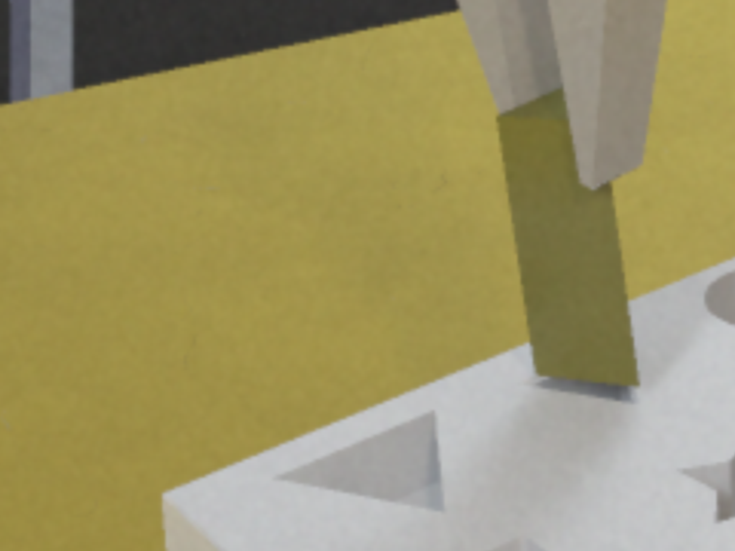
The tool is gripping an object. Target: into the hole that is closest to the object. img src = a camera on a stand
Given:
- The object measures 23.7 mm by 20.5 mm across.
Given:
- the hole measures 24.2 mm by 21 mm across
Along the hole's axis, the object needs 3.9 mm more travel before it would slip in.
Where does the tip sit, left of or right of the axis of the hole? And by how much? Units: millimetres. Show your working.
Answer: Tip at (599, 362), hole at (592, 375)
Gap along the axis ≈ 3.9 mm
Pushed straight in, it lands at (600, 380)
Its miss has a component of 8.0 px right
Scale that way ≈ 4.78 px/mm
Offset = 8.0 / 4.78 = 1.7 mm
Final answer: right, 1.7 mm

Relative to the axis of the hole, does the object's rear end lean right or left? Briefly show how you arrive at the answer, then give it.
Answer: Tip at (599, 362)
50 mm back along its center line: (567, 140)
If it were straight, that would be at (586, 134)
The difference has a component of 19.0 px left
At about 4.88 px/mm, that's 19.0 / 4.88 = 3.9 mm
Its rear end leans asin(3.9 / 50) = 4° that way, so its tip points right
Final answer: left

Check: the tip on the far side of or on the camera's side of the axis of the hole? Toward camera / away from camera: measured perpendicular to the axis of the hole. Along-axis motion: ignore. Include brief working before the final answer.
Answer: Tip at (599, 362), hole at (592, 375)
Gap along the axis ≈ 3.9 mm
Pushed straight in, it lands at (600, 380)
Its miss has a component of 5.8 px towards the camera
Scale that way ≈ 2.42 px/mm
Offset = 5.8 / 2.42 = 2.4 mm
Final answer: camera's side

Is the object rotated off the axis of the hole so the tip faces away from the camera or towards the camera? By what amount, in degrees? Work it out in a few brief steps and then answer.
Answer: Tip at (599, 362)
50 mm back along its center line: (567, 140)
If it were straight, that would be at (586, 134)
The difference has a component of 4.2 px towards the camera
At about 1.93 px/mm, that's 4.2 / 1.93 = 2.2 mm
Its rear end leans asin(2.2 / 50) = 3° that way, so its tip points away from the camera
Final answer: away, 3°
